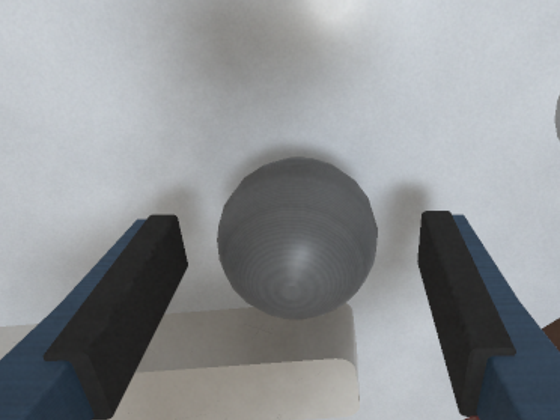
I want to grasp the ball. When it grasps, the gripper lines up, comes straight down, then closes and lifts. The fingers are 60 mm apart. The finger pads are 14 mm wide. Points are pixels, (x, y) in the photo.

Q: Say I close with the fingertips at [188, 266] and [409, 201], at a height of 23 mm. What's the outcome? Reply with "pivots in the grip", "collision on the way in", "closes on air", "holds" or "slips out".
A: holds
